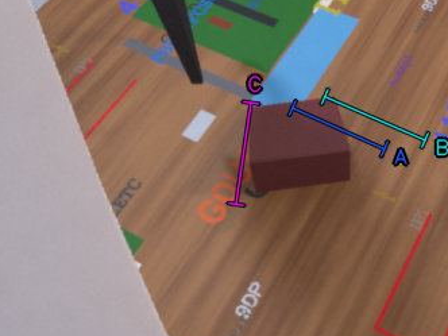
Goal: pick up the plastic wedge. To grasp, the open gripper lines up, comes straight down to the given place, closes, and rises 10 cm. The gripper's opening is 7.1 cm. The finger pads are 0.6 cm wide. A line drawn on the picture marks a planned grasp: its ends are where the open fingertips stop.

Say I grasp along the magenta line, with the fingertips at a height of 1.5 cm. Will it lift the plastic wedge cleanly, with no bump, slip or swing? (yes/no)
no
